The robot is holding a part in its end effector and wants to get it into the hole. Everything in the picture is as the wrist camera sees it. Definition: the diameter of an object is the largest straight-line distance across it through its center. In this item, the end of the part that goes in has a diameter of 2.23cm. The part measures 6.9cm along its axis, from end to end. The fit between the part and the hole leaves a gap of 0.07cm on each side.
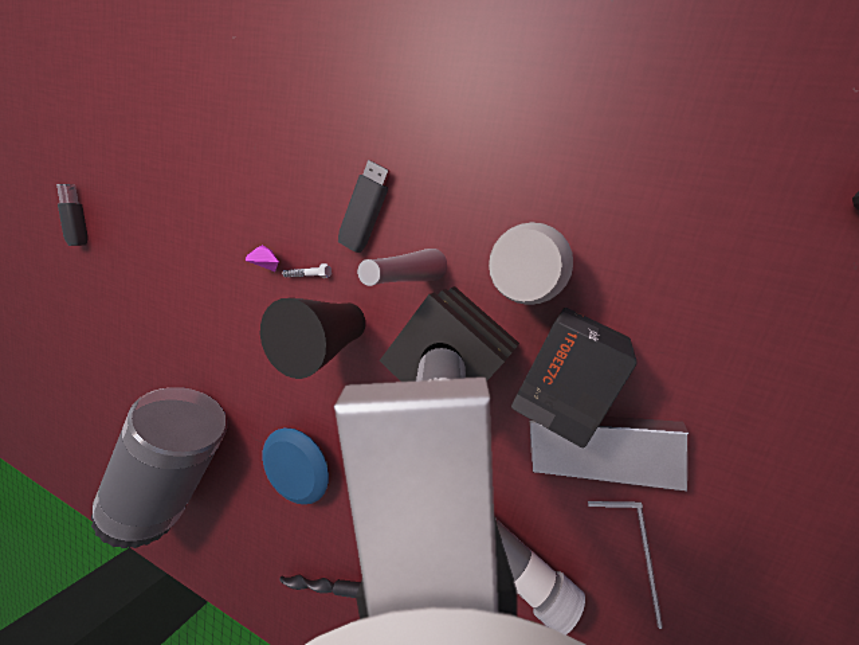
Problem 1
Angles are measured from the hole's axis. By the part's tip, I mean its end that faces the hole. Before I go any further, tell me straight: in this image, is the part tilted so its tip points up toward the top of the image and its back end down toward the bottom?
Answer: Yes
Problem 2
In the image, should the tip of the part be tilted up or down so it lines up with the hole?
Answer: down
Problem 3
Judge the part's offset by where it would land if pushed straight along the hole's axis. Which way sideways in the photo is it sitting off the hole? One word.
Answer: right
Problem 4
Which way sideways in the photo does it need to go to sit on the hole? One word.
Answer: left
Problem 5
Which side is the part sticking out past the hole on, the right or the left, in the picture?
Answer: right
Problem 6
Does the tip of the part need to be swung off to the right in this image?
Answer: Yes.
